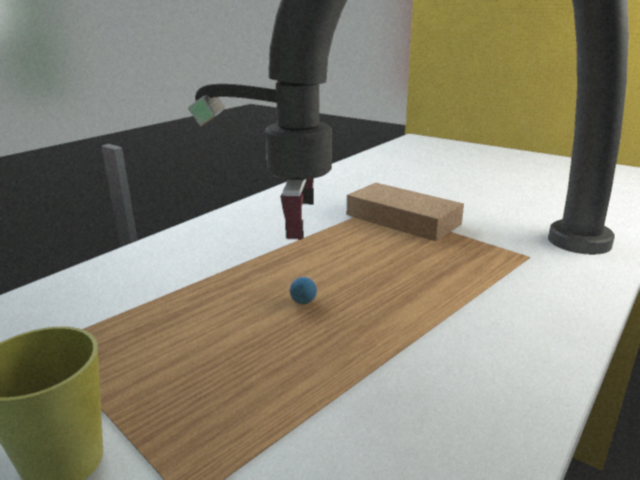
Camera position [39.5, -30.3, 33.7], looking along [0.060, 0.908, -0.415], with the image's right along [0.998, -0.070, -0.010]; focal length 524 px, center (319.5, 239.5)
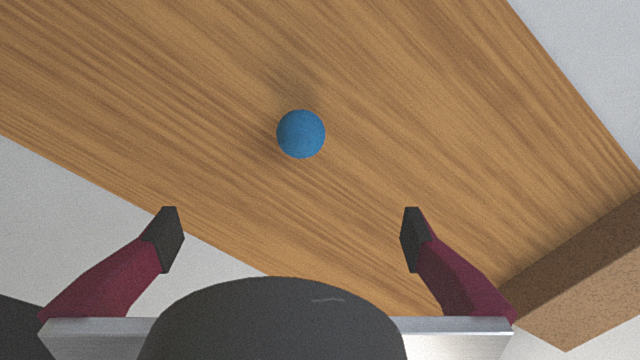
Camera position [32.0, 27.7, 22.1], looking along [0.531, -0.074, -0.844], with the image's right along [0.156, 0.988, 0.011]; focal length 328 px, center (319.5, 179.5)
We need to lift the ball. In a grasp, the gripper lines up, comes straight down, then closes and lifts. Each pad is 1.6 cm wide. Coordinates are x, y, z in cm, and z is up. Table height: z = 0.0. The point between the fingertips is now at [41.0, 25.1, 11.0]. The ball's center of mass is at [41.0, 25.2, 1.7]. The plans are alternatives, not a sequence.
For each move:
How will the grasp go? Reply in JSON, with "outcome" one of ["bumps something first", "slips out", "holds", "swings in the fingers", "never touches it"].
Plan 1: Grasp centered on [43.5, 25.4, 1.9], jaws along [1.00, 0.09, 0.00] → {"outcome": "holds"}
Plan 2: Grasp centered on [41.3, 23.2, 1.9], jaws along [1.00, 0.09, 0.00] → {"outcome": "slips out"}
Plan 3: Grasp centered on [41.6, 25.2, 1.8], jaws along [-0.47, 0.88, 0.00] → {"outcome": "holds"}
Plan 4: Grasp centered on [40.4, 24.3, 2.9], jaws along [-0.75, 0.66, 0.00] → {"outcome": "slips out"}
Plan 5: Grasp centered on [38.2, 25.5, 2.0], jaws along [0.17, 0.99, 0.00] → {"outcome": "never touches it"}
